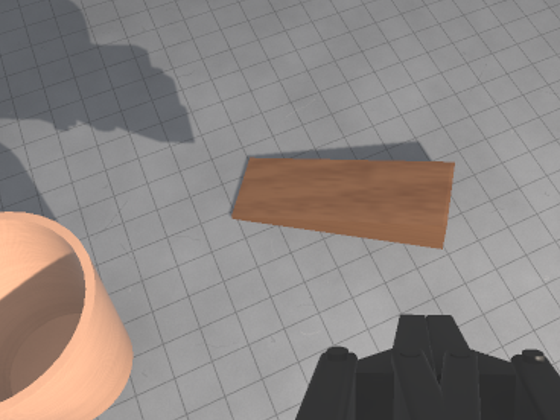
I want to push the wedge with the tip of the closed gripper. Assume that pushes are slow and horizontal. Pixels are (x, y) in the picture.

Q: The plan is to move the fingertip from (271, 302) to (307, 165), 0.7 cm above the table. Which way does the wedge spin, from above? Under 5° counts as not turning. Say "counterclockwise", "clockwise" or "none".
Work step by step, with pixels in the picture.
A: In the picture, it goes mostly up.
The center of mass is at (370, 199).
The push's line passes left of the center of mass.
Pushing up, left of the center of mass, turns it clockwise.
Answer: clockwise
